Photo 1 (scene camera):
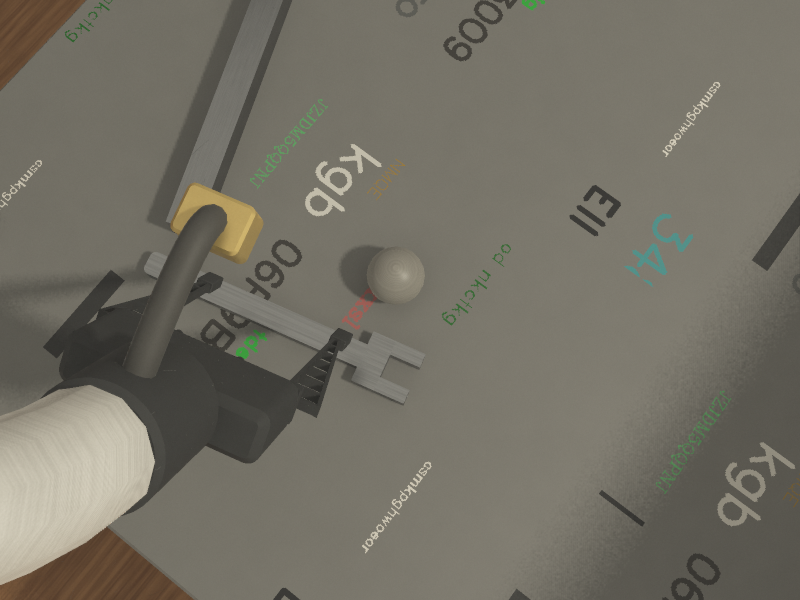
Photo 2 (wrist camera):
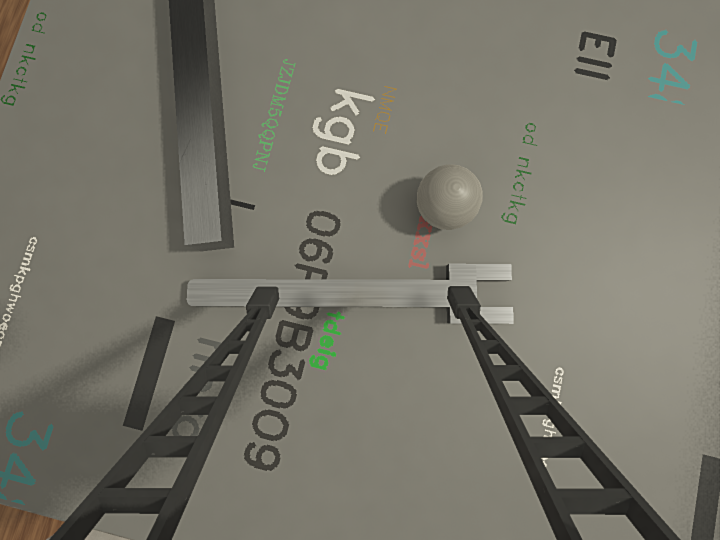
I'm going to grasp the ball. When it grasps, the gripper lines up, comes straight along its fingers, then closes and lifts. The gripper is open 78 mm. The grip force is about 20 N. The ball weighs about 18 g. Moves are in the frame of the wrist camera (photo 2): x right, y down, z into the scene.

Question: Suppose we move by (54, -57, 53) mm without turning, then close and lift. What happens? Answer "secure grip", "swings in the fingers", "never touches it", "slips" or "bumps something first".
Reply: secure grip

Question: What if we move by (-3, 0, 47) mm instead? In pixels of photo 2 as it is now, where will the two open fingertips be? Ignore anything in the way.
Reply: (290, 288) and (423, 288)

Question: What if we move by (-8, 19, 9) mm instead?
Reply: (266, 332) and (427, 331)

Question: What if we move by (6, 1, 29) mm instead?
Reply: (302, 291) and (447, 291)

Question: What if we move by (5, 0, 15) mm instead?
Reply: (295, 291) and (451, 291)

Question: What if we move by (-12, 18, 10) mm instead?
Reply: (259, 327) and (419, 327)

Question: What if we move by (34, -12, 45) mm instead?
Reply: (353, 267) and (488, 266)
